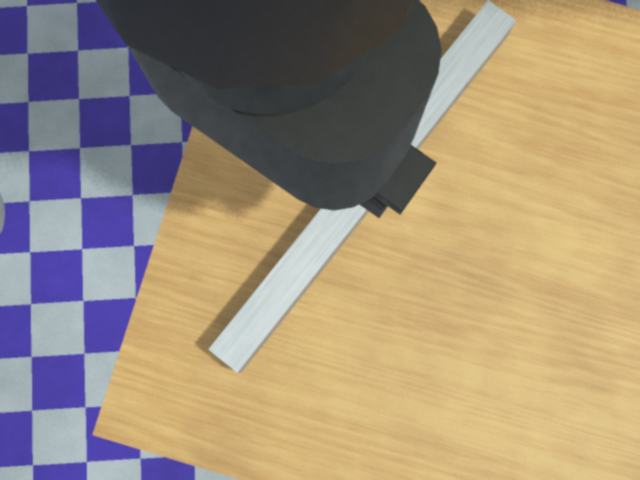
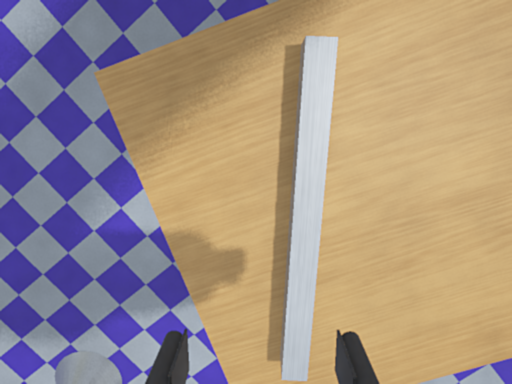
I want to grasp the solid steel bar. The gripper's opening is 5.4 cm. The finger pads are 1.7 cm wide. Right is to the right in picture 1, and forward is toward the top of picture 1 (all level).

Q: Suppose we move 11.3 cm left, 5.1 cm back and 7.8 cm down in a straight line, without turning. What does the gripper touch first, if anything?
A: Nothing
